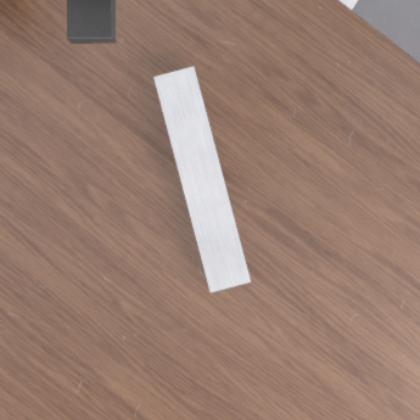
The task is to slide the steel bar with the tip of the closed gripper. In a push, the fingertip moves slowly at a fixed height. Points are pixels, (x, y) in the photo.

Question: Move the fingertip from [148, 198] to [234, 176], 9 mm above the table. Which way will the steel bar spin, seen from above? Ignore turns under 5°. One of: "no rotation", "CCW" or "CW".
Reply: CCW
